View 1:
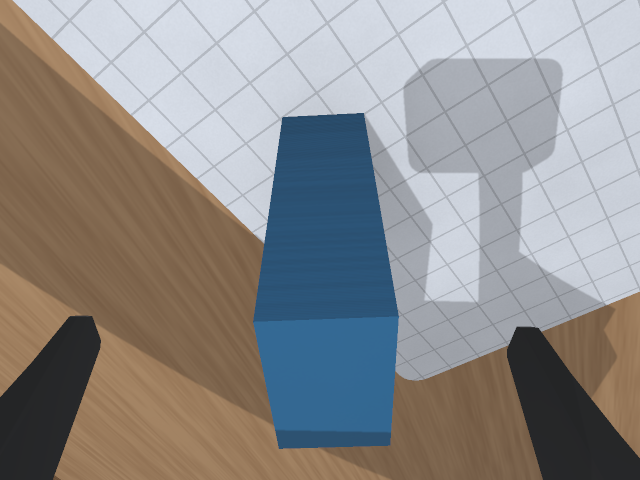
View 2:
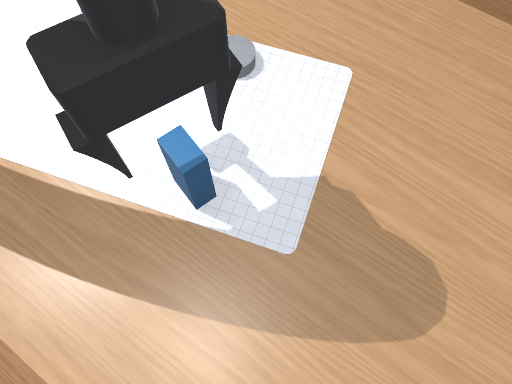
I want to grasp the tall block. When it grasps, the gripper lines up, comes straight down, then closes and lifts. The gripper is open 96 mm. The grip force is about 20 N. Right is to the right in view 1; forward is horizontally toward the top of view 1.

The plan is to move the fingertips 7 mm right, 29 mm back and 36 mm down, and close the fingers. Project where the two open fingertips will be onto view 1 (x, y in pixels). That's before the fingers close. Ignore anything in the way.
(184, 304) and (479, 312)

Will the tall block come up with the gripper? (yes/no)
yes

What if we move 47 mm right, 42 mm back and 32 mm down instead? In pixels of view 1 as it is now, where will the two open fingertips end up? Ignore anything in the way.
(306, 340) and (591, 347)

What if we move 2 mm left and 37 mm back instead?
(126, 417) and (472, 424)
